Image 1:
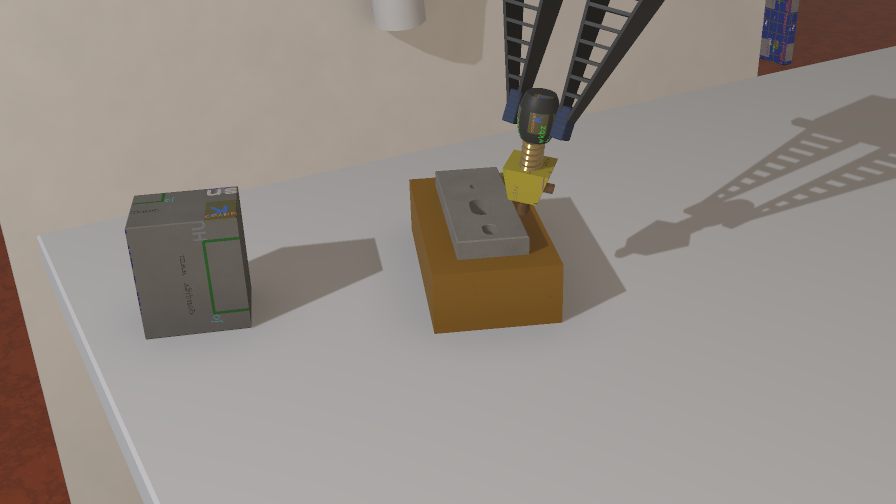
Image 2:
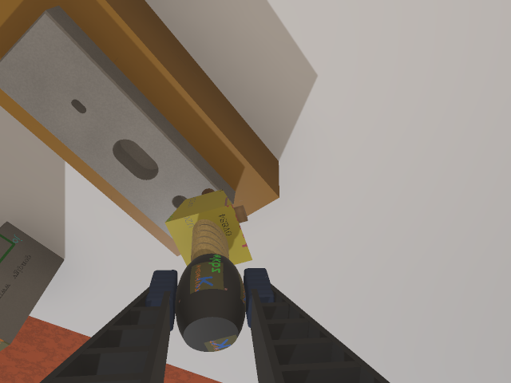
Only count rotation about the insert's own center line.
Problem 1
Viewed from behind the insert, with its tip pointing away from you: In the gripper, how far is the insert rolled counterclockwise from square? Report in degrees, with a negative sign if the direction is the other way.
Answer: 19
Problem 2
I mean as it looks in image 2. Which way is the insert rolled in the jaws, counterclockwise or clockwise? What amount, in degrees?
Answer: counterclockwise, 19 degrees
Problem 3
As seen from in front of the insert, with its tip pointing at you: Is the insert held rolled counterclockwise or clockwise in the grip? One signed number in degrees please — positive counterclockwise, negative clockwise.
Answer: -19
